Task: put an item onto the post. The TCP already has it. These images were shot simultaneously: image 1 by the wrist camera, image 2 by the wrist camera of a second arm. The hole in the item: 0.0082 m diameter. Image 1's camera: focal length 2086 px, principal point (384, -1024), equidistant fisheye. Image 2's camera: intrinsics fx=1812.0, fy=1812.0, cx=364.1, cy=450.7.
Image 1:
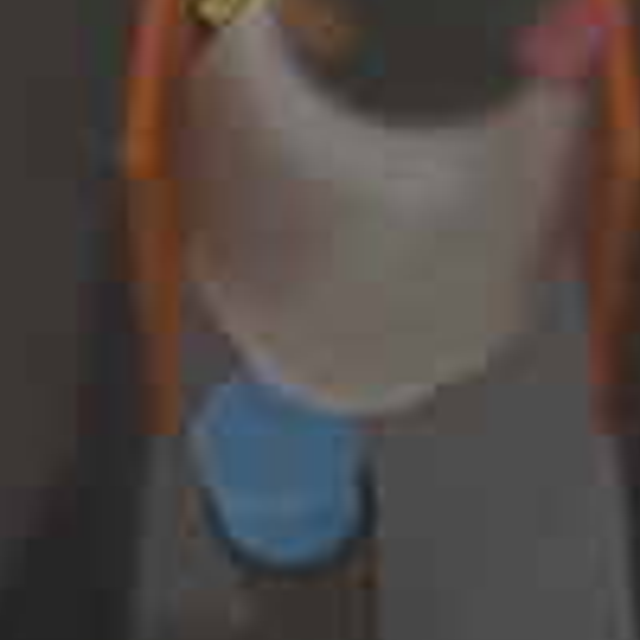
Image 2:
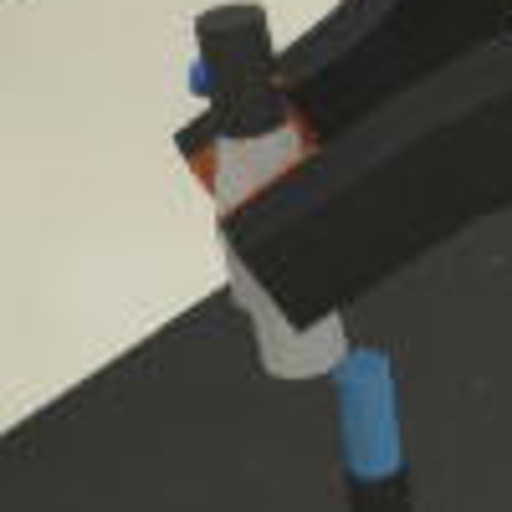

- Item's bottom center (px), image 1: (354, 302)
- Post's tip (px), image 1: (273, 439)
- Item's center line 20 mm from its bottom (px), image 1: (383, 169)
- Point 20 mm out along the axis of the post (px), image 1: (250, 349)
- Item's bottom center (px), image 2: (305, 356)
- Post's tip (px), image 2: (360, 362)
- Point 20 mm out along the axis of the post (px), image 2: (344, 245)
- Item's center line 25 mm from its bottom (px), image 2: (271, 205)
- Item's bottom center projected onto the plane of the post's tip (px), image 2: (306, 362)
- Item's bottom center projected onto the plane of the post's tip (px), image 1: (354, 307)
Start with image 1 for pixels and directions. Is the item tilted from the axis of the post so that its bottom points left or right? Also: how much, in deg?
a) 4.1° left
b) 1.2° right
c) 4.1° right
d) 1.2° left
a
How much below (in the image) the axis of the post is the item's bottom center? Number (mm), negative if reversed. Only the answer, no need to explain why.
-7.2
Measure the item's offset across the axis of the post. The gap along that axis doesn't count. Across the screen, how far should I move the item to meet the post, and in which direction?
3.8 mm to the left
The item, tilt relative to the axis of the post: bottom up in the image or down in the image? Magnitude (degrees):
2.1° down
